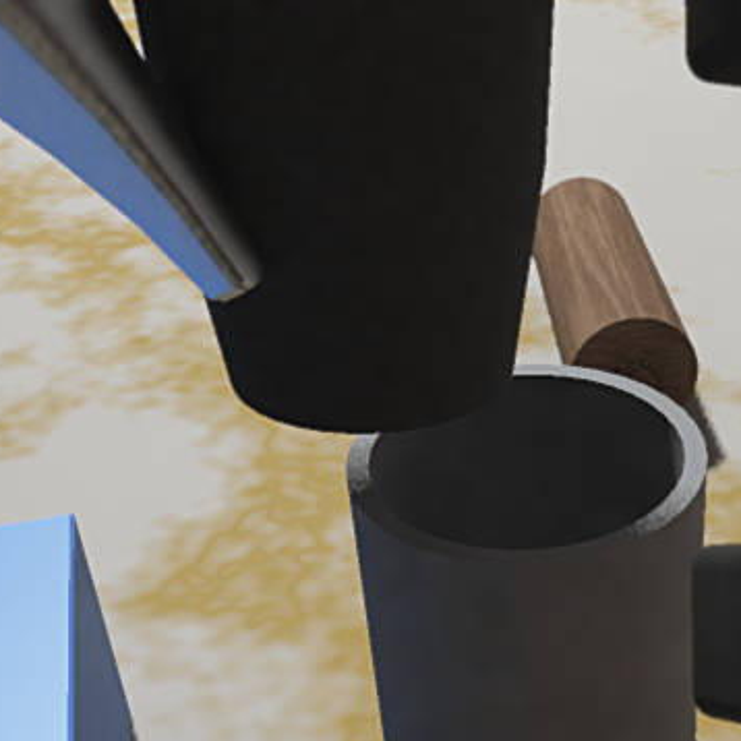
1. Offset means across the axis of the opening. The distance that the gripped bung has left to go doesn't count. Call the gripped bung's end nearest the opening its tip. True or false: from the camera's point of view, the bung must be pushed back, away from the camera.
True
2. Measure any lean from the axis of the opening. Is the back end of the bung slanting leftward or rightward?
It slants rightward.
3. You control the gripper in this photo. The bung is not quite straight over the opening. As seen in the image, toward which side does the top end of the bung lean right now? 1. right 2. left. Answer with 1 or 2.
1
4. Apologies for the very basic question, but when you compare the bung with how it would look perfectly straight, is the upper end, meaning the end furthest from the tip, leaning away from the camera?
Yes
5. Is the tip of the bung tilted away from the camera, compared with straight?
No
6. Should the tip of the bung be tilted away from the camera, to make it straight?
Yes
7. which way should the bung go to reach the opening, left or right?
right
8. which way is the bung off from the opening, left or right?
left
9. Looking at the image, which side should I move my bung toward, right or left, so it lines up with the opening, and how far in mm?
Right, 14 mm
